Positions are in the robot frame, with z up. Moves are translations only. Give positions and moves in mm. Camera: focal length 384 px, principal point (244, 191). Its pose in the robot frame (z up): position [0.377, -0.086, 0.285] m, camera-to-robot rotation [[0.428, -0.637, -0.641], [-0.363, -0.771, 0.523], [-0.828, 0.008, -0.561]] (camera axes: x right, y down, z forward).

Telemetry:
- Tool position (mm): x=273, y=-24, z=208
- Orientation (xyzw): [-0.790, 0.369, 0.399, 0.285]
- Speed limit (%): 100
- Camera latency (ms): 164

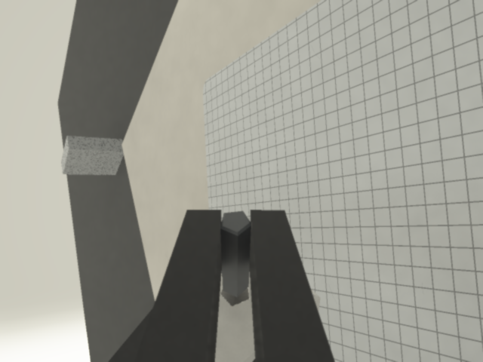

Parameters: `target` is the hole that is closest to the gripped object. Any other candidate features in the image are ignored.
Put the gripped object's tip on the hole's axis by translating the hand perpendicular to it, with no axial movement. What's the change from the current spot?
x=0, y=0, z=0
